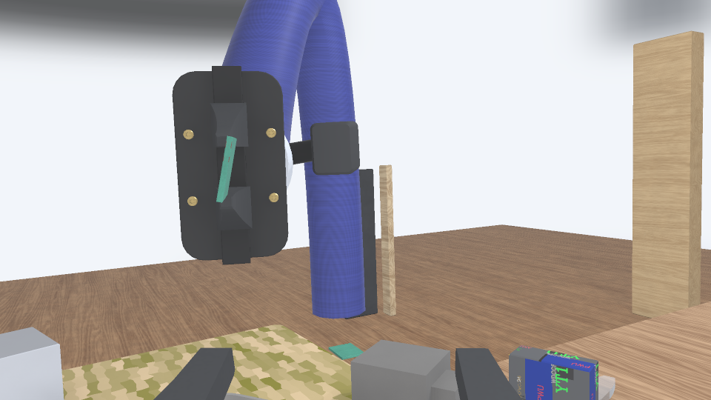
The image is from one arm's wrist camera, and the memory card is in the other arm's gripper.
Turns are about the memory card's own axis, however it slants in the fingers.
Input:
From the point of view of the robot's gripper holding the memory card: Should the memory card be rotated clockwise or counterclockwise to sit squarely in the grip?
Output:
clockwise
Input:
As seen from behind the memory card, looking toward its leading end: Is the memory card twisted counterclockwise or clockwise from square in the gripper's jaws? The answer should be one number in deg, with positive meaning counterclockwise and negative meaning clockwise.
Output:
12
